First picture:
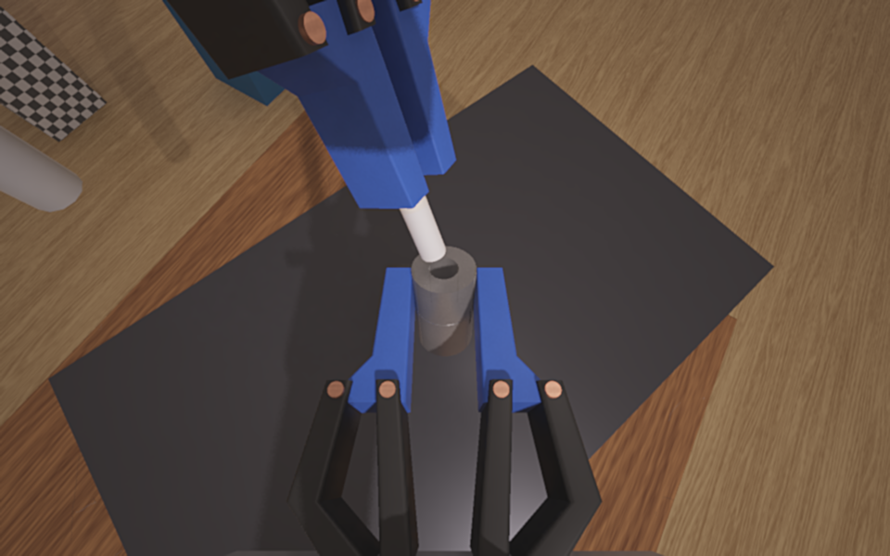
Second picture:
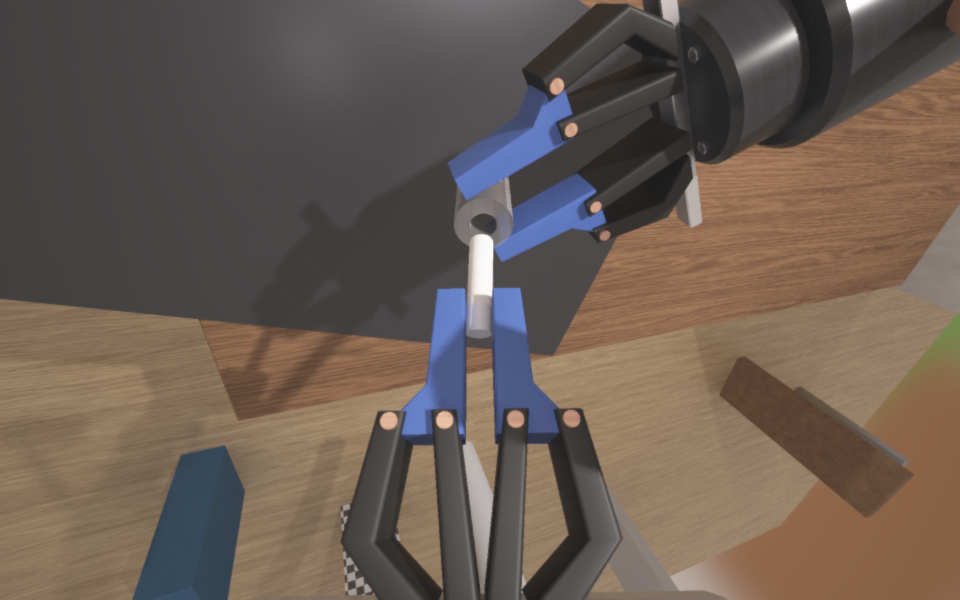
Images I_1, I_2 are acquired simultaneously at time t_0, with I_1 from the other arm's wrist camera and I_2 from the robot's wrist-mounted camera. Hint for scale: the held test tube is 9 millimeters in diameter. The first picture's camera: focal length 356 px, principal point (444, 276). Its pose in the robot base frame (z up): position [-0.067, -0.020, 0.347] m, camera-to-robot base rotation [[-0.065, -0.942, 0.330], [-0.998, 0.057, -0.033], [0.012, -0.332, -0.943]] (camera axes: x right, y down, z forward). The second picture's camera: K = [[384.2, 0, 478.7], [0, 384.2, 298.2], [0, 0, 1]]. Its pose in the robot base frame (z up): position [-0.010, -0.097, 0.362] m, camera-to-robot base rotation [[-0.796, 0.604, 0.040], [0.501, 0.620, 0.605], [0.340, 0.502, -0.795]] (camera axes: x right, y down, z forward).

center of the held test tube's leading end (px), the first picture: (434, 254)
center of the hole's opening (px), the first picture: (443, 268)
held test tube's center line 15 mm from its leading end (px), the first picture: (418, 217)
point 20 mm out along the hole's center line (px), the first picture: (442, 223)
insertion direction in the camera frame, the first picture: [0.01, 0.68, 0.74]
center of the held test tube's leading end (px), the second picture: (481, 240)
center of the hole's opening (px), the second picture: (483, 225)
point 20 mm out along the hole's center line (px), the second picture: (483, 257)
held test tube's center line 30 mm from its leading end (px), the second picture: (479, 311)
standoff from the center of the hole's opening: 4.1 mm
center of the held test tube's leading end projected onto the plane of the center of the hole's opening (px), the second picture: (481, 234)
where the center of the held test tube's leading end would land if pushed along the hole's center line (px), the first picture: (434, 263)
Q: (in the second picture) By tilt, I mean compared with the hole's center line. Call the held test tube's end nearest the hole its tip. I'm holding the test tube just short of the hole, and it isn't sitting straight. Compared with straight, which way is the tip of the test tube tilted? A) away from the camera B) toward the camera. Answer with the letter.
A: B
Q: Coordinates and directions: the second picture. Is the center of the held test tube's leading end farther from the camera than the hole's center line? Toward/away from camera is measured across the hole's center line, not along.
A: yes
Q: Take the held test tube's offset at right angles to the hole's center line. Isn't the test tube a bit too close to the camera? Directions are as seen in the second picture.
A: No
